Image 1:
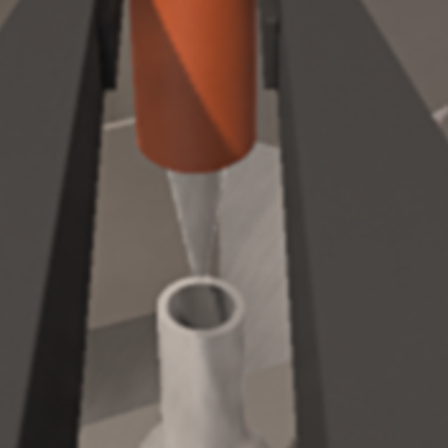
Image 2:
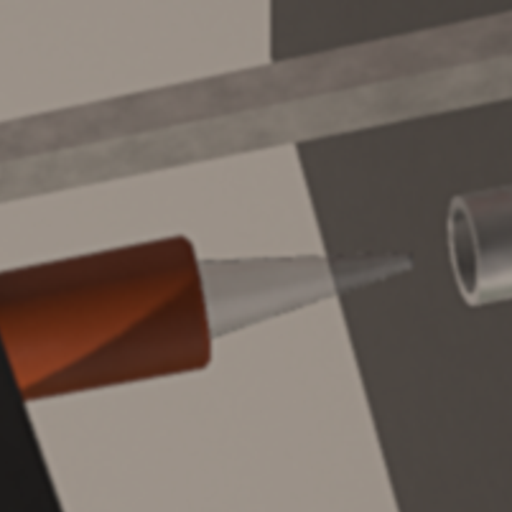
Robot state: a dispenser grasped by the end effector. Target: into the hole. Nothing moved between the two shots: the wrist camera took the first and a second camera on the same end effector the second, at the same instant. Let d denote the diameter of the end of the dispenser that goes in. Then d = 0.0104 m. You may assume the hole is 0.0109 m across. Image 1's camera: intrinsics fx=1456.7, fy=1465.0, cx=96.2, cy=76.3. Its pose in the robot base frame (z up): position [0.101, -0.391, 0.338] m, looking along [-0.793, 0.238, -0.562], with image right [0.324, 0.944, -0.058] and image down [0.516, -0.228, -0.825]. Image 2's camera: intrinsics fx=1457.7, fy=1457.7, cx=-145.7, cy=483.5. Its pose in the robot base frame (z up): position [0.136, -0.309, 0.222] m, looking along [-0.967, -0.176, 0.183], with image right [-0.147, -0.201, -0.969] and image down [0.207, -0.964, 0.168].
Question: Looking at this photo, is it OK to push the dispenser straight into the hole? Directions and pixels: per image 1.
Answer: Yes. It's lined up and straight, so guide it straight in.
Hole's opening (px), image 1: [200, 306]
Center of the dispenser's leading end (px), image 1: [200, 275]
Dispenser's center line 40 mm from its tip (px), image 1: [194, 63]
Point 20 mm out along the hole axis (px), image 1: [198, 208]
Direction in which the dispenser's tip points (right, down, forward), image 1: [0.06, 0.82, 0.56]
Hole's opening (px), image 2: [464, 250]
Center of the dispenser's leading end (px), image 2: [411, 260]
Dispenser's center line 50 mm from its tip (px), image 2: [19, 335]
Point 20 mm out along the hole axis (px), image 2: [300, 281]
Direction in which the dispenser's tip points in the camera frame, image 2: [0.97, -0.17, -0.18]
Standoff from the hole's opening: 6.3 mm
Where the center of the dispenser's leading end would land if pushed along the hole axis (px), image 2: [463, 250]
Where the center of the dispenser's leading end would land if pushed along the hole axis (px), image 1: [200, 305]
